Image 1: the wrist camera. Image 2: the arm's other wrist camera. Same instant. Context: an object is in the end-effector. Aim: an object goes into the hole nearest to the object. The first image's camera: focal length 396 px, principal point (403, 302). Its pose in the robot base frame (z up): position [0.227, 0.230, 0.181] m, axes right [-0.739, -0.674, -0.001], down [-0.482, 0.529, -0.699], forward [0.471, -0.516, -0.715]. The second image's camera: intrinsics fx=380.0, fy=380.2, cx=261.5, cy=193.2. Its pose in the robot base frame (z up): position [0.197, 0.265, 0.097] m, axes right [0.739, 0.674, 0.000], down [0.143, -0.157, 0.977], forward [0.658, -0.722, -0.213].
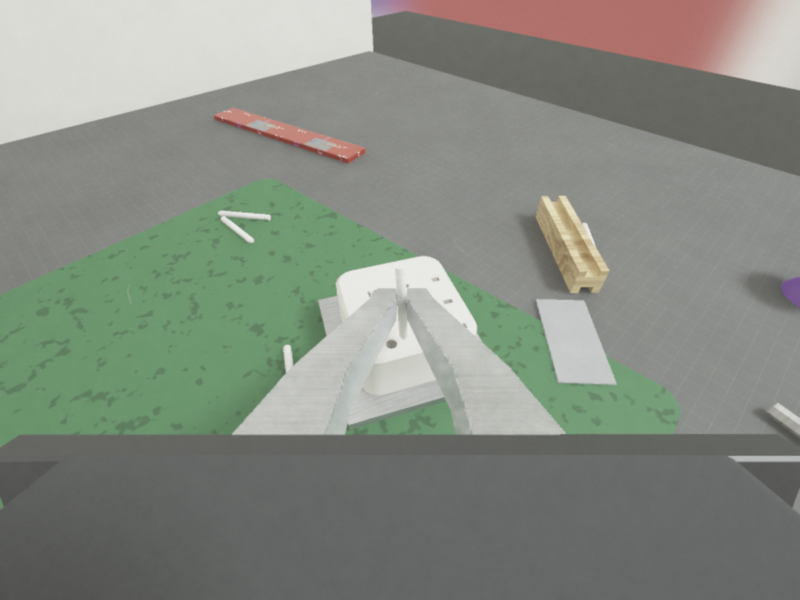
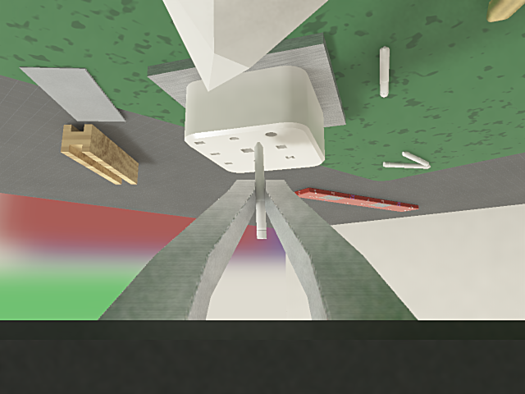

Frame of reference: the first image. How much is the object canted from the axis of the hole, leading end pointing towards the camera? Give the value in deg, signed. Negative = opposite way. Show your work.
If it were straight, the object would be seen about 39° from end-on
It's seen about 41° from end-on
Its back end leans 41 - 39 = 2° farther from the camera, so its leading end points closer to the camera
So: 2

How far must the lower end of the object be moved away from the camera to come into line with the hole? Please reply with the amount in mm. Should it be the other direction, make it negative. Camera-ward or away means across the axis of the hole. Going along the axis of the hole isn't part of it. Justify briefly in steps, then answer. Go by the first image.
The first image: leading end at (403, 338), hole at (391, 344)
The second image: leading end at (258, 142), hole at (271, 134)
Let g be the gap along the axis, d the offset away from the first image's camera, and s the offset to the right in the first image
s ≈ 5.7 mm
In the first image it looks 2.2 mm out along the axis: 0.62 g + 0.78 d - 0.02 s = 2.2
In the second image it looks 3.4 mm out along the axis: 0.93 g + 0.36 d = 3.4
Solving: g = 3.6 mm, d = 0.1 mm
So: -0.1

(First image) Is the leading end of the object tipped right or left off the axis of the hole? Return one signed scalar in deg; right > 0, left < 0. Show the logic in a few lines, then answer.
Leading end at (403, 338)
30 mm back along its center line: (401, 291)
If it were straight, that would be at (403, 292)
The difference has a component of 2.4 px left
At about 2.43 px/mm, that's 2.4 / 2.43 = 1.0 mm
Its back end leans asin(1.0 / 30) = 2° that way, so its leading end points right
So: 2

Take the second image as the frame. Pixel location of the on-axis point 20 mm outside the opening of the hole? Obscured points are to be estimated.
(271, 177)

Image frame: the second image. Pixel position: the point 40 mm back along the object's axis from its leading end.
(261, 230)

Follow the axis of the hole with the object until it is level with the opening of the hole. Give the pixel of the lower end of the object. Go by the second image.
(258, 134)

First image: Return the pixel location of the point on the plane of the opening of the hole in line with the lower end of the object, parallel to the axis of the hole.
(403, 343)

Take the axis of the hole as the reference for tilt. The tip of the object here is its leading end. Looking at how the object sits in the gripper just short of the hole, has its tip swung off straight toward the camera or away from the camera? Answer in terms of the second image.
Its tip has swung 2° toward the camera.
